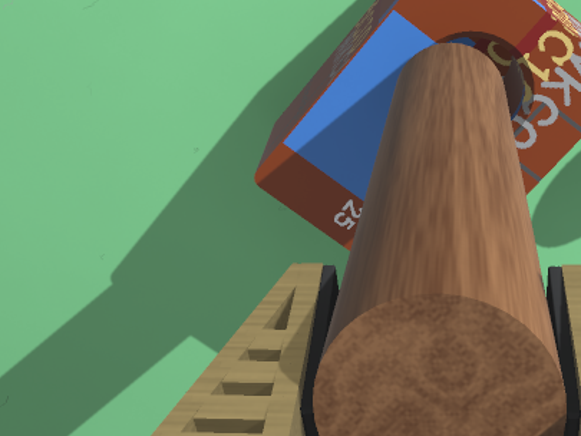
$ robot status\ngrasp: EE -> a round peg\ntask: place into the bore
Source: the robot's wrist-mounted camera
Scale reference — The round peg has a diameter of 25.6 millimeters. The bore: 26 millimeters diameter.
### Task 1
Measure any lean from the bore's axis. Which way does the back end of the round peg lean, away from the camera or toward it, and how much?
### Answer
Toward the camera, 6 degrees.

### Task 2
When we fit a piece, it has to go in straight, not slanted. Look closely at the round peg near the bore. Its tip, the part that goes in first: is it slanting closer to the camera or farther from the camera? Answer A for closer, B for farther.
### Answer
B

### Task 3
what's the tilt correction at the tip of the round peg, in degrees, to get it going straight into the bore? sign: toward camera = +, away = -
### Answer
+6°

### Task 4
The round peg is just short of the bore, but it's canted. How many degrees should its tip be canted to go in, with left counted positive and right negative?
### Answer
+2°

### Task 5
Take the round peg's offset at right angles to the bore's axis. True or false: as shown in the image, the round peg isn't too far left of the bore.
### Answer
False

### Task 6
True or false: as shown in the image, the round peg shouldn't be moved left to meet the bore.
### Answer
True
